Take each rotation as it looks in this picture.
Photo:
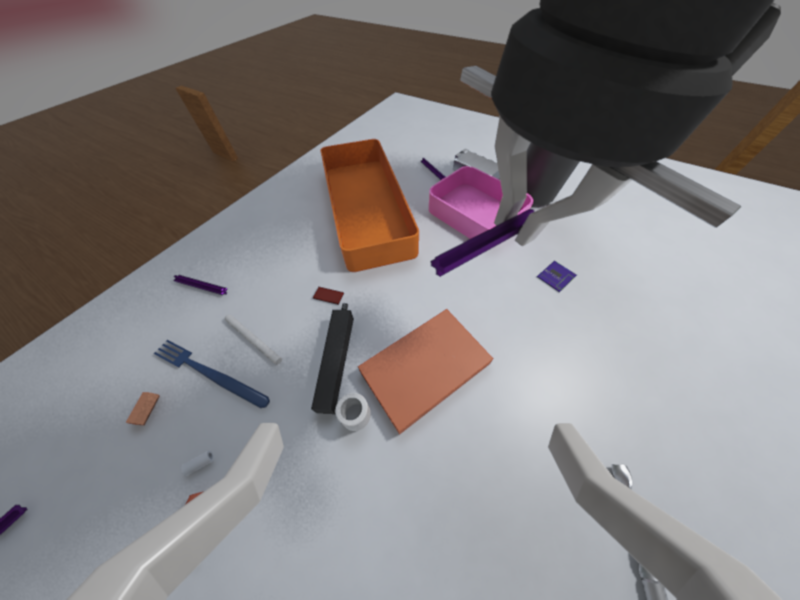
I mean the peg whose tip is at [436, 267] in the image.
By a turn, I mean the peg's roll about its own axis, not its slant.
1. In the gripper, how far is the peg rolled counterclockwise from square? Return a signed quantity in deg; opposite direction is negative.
22.6
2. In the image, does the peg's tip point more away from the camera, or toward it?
Toward
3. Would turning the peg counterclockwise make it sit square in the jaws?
No
